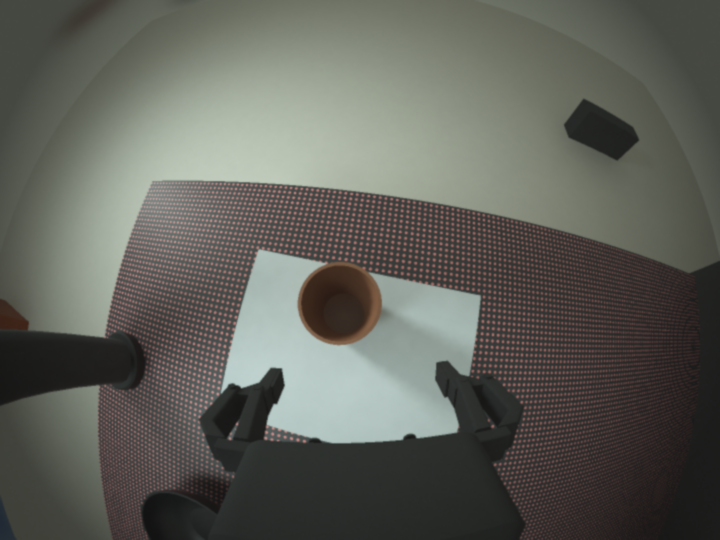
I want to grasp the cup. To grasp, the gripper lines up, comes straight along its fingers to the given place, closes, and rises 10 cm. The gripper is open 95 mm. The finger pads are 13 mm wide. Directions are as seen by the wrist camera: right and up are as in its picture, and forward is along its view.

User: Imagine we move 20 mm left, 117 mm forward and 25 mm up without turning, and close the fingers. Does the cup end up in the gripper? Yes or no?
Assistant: Yes
